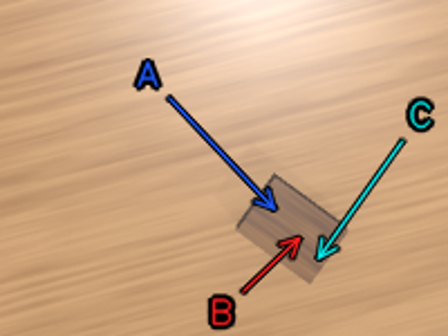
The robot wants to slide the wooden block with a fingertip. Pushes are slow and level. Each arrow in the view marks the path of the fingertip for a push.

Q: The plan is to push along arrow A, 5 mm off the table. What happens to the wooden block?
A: It slides along with almost no turn.
